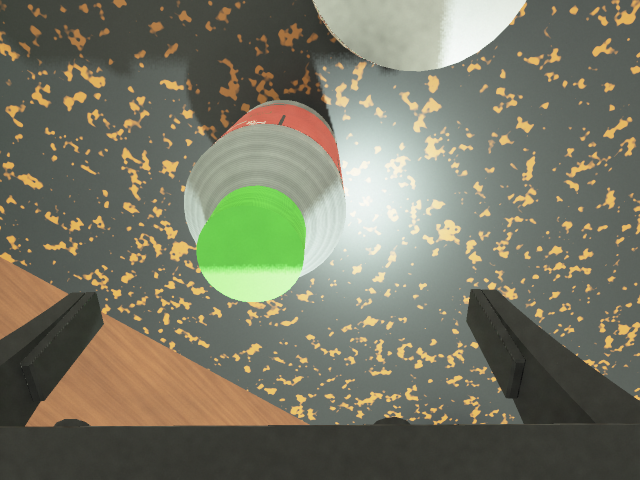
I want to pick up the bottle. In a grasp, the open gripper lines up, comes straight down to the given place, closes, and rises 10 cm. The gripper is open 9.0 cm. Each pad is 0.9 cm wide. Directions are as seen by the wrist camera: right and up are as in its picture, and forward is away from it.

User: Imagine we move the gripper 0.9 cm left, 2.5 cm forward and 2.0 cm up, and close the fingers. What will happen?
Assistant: It's held firmly, and lifts cleanly.

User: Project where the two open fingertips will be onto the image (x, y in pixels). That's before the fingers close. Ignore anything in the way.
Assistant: (110, 228) and (408, 226)
